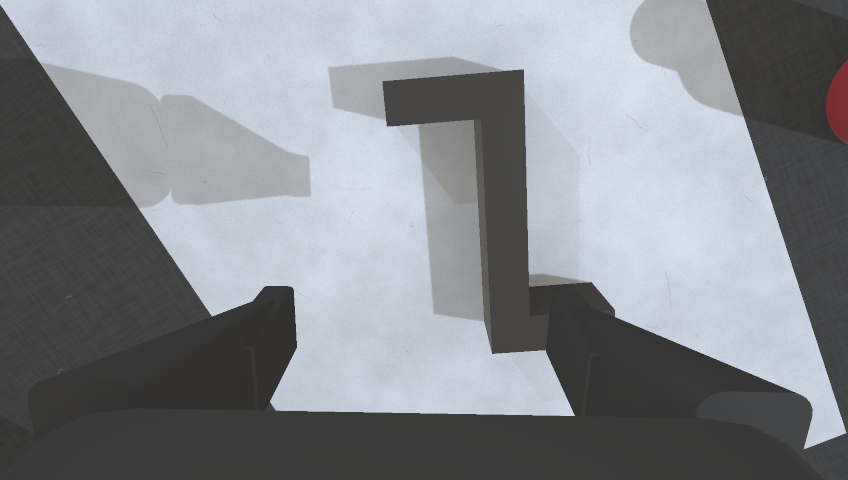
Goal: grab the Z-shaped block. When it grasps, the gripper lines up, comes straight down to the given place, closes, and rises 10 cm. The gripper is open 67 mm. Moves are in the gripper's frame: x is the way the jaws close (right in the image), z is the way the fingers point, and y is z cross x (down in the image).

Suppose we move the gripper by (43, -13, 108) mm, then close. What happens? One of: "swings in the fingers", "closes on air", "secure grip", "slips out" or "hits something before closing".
secure grip

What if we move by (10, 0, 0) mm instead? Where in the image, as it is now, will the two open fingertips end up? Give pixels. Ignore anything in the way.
(333, 318) and (585, 323)

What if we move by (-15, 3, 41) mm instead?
(283, 273) and (477, 277)

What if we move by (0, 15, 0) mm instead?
(298, 366) and (543, 371)

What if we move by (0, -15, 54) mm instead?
(329, 216) and (517, 219)

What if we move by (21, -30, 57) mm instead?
(390, 173) and (578, 176)

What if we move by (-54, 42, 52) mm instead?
(194, 358) and (368, 361)

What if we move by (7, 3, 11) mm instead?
(329, 310) and (562, 314)
